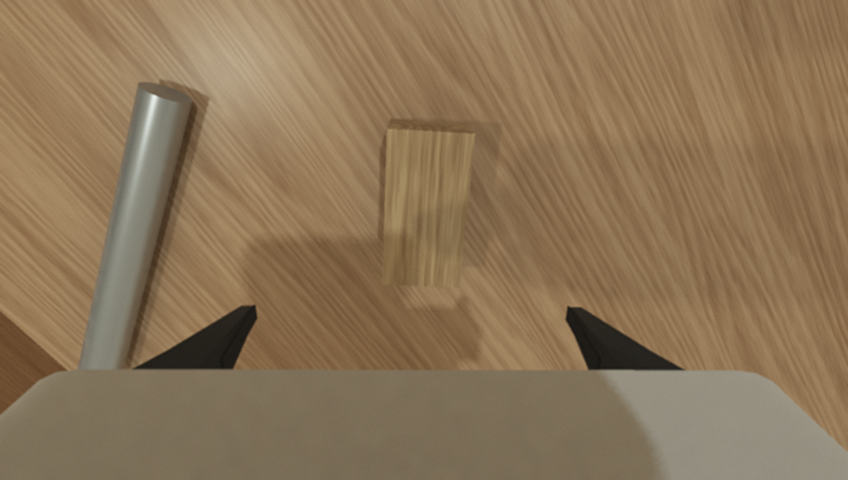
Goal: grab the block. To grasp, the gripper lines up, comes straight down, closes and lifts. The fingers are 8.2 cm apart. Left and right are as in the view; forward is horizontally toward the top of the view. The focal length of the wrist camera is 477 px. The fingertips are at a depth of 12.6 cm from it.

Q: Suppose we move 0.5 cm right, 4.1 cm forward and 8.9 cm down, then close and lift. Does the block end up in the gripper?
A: No
